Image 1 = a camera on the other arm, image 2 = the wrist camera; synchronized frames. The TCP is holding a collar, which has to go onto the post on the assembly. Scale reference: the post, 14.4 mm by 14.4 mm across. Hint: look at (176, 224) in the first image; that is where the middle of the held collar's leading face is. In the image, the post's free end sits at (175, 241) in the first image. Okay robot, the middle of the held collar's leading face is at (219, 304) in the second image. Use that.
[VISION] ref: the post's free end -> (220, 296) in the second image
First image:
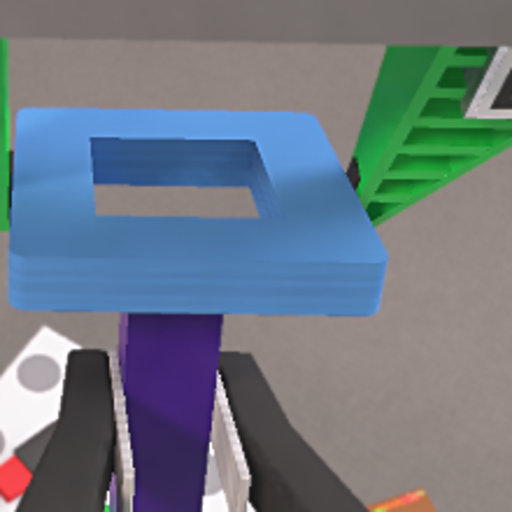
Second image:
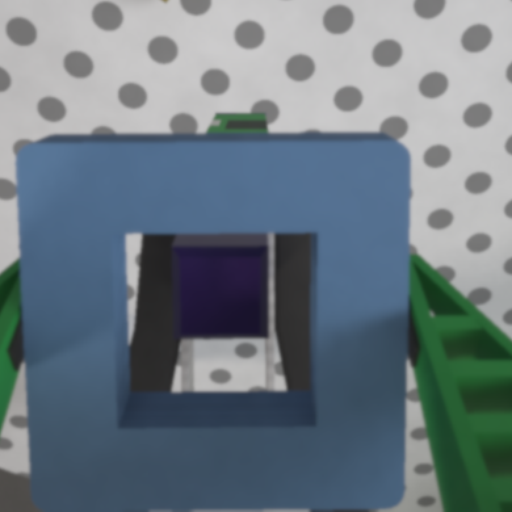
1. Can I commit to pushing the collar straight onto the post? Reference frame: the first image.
Yes. It's lined up and straight, so slide it straight on.
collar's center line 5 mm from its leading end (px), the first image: (179, 195)
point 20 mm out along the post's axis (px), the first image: (185, 120)
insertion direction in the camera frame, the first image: [-0.02, 0.88, 0.47]
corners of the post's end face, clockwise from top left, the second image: (179, 257), (260, 257), (260, 334), (180, 335)
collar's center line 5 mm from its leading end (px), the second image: (217, 320)
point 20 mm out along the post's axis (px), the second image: (211, 368)
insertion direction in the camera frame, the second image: [0.00, -0.10, 1.00]
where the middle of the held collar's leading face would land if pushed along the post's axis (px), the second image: (220, 296)
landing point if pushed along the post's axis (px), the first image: (175, 241)
